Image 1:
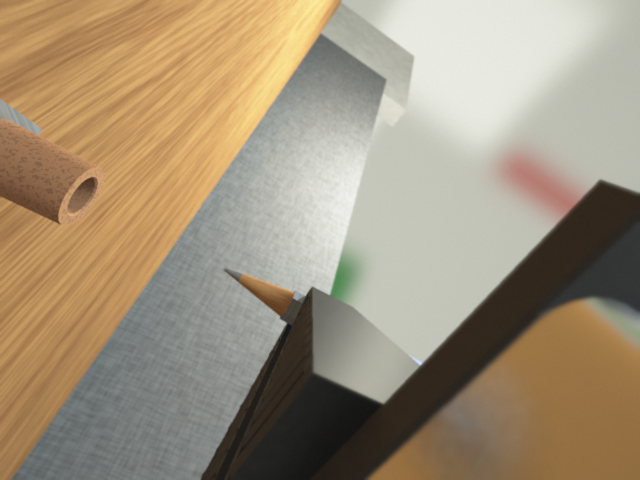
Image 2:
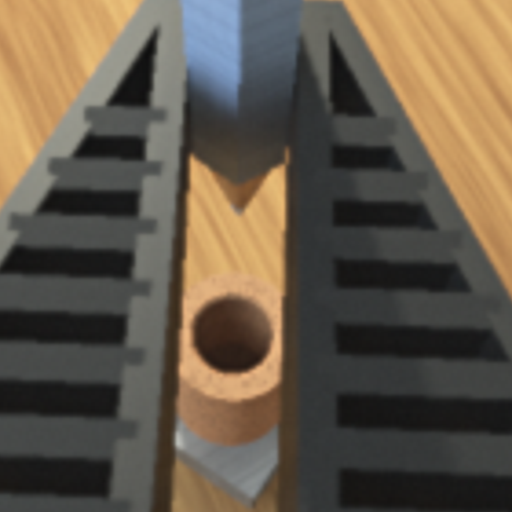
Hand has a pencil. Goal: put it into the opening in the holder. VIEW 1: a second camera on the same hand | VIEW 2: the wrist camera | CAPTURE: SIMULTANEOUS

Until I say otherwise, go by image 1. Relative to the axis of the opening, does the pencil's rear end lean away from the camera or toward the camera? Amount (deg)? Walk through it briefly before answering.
If it were straight, the pencil would be seen about 91° from end-on
It's seen about 85° from end-on
Its rear end leans 91 - 85 = 6° toward the camera, so its leading end points away from the camera
So: Toward, 6°
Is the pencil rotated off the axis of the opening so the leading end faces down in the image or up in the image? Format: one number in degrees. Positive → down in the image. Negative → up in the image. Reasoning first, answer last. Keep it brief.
Leading end at x=224, y=268
20 mm back along its center line: x=282, y=301
If it were straight, that would be at x=283, y=297
The difference has a component of 3.7 px down in the image
At about 3.28 px/mm, that's 3.7 / 3.28 = 1.1 mm
Its rear end leans asin(1.1 / 20) = 3° that way, so its leading end points up in the image
So: -3
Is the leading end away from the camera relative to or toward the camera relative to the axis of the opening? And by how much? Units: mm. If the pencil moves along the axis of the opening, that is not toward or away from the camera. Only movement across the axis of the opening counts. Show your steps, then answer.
Image 1: leading end at x=224, y=268, opening at x=83, y=196
Image 2: leading end at x=238, y=211, opening at x=233, y=334
Let g be the gap along the axis, d the offset away from image 1's camera, and s the offset downward in image 1
s ≈ 0.6 mm
In image 1 it looks 40.0 mm out along the axis: 0.93 g + 0.36 d = 40.0
In image 2 it looks 13.4 mm out along the axis: 0.33 g + 0.79 d - 0.51 s = 13.4
Solving: g = 43.3 mm, d = -0.7 mm
So: Toward, 0.7 mm
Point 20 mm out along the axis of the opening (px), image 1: x=152, y=230
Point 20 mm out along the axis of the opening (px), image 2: x=235, y=280
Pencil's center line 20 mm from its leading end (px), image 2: x=240, y=144
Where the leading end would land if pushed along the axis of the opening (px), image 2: x=233, y=342
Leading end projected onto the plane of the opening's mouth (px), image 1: x=80, y=197
